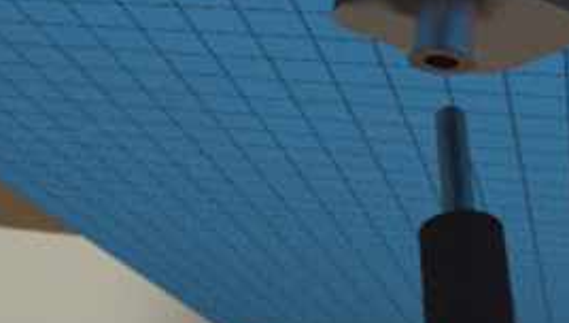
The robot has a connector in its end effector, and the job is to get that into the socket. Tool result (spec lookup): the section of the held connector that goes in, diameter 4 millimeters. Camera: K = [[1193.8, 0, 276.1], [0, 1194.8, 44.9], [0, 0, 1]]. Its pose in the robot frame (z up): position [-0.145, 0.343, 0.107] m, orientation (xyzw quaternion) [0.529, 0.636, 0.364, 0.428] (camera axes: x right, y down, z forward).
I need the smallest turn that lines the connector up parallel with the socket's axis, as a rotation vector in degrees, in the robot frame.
[7, 18, 0]
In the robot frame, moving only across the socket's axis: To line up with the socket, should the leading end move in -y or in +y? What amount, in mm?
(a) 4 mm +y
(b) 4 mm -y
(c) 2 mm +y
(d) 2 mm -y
d
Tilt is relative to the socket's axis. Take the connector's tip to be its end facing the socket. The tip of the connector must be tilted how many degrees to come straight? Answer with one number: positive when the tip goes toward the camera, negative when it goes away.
+17°
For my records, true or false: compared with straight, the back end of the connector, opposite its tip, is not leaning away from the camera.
True
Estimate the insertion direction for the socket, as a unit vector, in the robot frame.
[0.00, 0.00, -1.00]
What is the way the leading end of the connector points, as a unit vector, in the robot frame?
[0.31, -0.11, -0.94]
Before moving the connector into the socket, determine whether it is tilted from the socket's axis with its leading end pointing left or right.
left
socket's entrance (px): (441, 61)
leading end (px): (449, 111)
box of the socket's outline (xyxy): [423, 54, 459, 68]
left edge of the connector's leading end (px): (438, 111)
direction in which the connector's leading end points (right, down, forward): [0.02, -0.77, 0.64]
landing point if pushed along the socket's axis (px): (454, 66)
